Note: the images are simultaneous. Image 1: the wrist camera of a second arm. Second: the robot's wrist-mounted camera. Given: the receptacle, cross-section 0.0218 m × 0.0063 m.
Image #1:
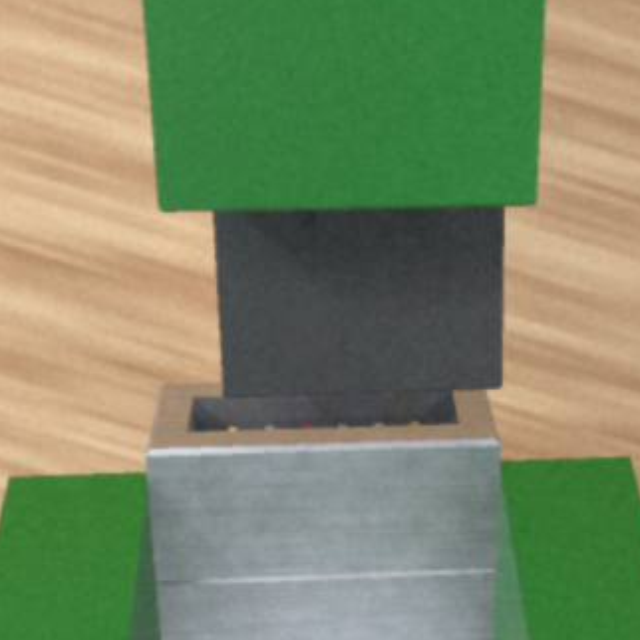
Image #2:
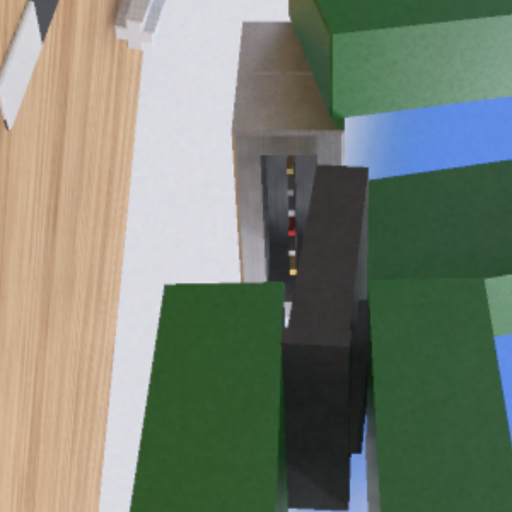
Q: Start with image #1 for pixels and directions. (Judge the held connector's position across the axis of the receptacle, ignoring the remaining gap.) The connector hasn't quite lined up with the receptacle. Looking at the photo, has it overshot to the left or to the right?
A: It has overshot to the right.

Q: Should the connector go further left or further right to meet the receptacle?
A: left

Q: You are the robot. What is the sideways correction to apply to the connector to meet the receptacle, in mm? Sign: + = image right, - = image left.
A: -3.1 mm

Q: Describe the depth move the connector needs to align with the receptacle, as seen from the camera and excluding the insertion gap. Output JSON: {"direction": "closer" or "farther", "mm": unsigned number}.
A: {"direction": "farther", "mm": 5.8}

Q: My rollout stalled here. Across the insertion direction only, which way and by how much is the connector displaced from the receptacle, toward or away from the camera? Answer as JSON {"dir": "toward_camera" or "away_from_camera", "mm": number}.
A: {"dir": "toward_camera", "mm": 5.8}

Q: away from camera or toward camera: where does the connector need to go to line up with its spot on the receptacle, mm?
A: away from camera, 5.8 mm

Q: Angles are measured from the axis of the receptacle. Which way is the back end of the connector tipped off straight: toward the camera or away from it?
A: The back end is tipped away from the camera.
